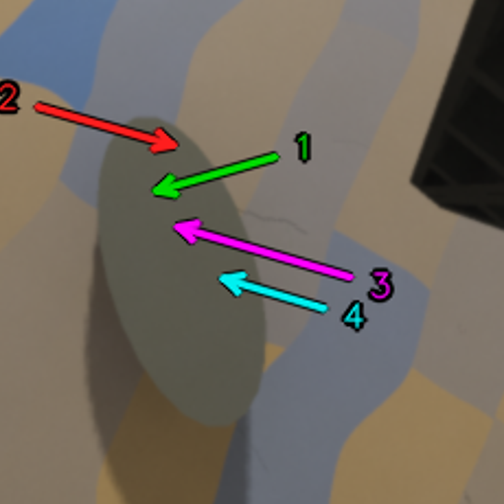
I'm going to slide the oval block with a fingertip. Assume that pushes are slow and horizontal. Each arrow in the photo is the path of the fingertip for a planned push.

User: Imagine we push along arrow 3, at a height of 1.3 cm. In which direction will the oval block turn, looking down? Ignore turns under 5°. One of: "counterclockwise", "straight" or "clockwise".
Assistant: counterclockwise
